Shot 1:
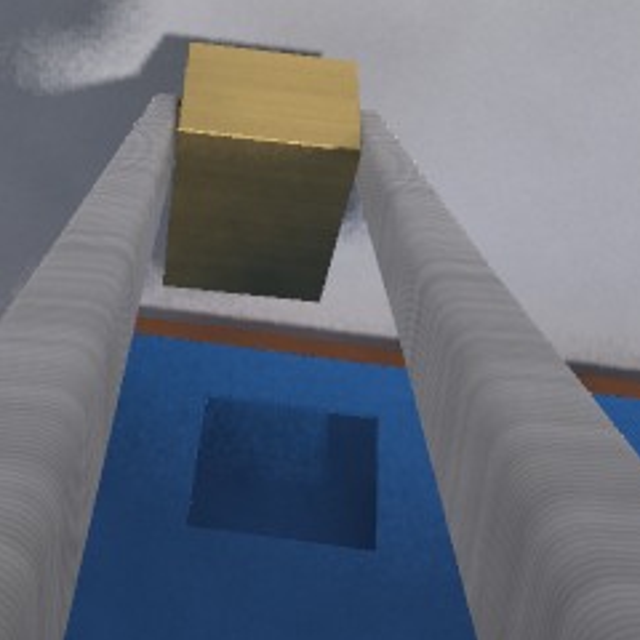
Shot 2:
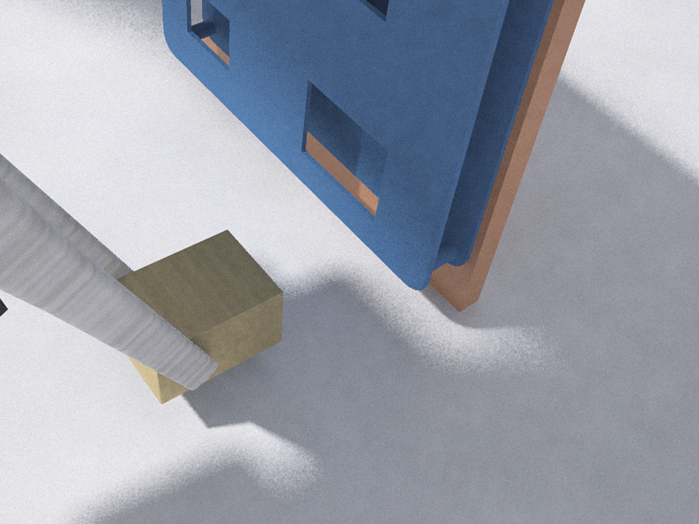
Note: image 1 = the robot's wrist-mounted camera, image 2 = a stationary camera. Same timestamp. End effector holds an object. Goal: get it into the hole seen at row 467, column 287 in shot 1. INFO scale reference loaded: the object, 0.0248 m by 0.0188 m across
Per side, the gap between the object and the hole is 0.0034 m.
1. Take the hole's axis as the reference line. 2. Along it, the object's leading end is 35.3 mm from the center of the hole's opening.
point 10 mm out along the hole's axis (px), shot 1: (293, 437)
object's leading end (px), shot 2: (255, 285)
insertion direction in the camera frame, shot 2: [0.77, -0.43, 0.47]
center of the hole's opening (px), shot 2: (341, 151)
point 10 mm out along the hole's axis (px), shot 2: (311, 166)
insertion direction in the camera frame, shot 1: [-0.08, 0.72, 0.69]
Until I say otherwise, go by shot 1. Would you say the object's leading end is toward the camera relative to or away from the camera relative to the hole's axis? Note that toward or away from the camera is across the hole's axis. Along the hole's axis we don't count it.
away
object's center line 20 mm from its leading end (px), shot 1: (259, 163)
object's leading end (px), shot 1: (243, 248)
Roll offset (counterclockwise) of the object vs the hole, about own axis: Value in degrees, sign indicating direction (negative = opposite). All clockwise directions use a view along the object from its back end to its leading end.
3.8
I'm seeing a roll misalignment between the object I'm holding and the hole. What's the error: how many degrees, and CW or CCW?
3.8° CCW
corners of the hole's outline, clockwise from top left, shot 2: (308, 79), (387, 151), (374, 222), (301, 151)
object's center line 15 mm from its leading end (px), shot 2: (203, 310)
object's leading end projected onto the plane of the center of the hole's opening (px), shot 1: (230, 370)
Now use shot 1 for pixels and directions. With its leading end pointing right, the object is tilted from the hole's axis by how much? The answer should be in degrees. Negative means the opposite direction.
-2.7
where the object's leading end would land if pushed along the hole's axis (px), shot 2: (362, 226)
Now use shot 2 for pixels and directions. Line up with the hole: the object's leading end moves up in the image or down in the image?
up
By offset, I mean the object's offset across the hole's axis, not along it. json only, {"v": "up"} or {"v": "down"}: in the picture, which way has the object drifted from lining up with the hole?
{"v": "down"}
